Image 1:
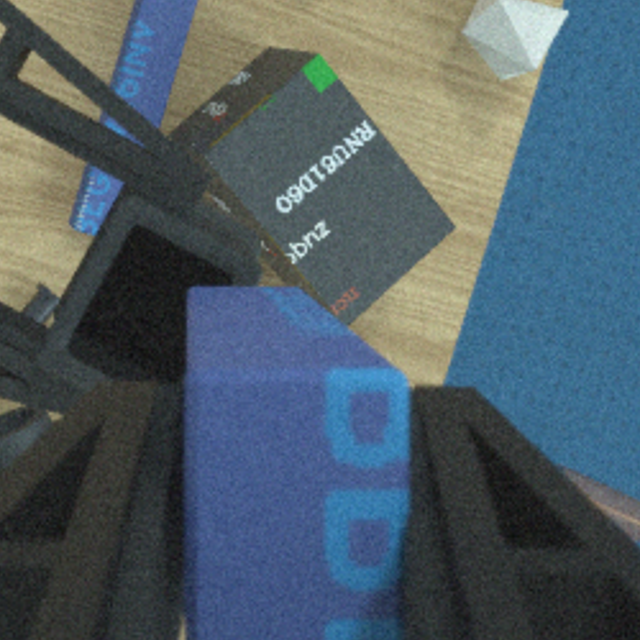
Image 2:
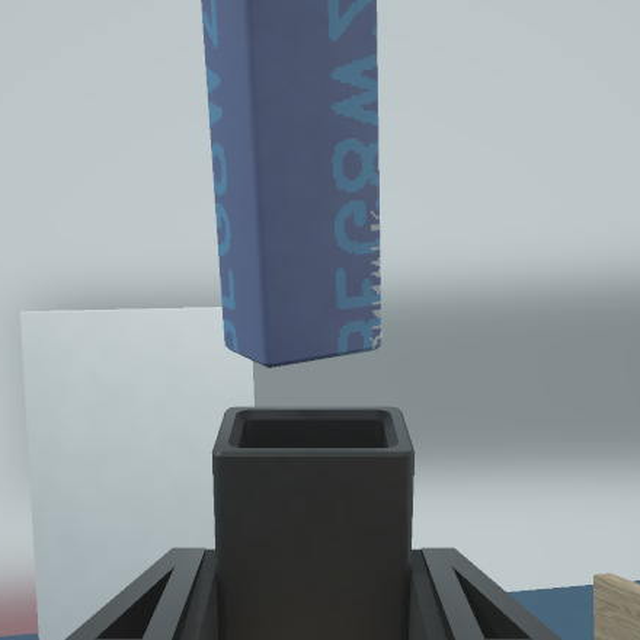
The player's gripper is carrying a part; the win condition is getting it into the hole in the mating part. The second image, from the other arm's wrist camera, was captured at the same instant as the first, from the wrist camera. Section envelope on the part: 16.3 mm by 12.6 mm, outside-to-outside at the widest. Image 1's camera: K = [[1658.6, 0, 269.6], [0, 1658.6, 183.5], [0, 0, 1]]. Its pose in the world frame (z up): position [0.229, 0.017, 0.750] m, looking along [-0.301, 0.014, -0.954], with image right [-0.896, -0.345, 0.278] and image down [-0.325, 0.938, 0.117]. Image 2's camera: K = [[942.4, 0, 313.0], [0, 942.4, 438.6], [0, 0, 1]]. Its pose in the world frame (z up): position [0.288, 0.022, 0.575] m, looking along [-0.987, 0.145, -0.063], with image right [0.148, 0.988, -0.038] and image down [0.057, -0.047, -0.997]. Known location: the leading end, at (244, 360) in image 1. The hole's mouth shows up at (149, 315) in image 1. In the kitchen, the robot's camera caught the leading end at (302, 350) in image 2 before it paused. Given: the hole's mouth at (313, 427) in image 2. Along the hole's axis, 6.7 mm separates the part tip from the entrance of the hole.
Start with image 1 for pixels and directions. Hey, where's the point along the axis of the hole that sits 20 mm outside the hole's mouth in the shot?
(144, 337)

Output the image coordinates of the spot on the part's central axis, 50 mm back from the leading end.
(265, 422)

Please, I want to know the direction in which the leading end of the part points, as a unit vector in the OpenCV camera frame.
[-0.05, 0.01, 1.00]

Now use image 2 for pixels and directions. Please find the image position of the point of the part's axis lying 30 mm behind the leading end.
(291, 95)

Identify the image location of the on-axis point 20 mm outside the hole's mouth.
(313, 252)

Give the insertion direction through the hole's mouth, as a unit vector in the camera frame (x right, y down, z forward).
[0.00, 0.95, 0.31]

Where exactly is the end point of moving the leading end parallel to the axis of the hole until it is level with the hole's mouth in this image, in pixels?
(302, 401)

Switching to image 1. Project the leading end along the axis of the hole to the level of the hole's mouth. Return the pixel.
(242, 352)

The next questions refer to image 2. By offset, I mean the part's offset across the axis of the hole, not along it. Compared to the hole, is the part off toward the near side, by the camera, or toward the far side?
Toward the far side, 11.3 mm.

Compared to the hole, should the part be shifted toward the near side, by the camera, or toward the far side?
Toward the near side, 11.3 mm.

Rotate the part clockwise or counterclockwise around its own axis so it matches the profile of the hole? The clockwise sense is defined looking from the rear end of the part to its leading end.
clockwise

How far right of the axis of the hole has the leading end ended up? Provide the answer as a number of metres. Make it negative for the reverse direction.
-0.0013

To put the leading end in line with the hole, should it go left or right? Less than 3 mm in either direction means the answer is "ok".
ok

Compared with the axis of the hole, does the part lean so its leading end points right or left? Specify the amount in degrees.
right, 2°

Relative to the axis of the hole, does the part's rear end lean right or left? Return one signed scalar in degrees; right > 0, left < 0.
-2

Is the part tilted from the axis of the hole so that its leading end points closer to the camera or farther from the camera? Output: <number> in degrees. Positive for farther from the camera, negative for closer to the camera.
1

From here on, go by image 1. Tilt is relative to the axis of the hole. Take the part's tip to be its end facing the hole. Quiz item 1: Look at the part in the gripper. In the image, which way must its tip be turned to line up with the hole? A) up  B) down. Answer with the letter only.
A

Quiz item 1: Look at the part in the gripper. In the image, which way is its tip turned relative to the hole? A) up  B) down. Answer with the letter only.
B
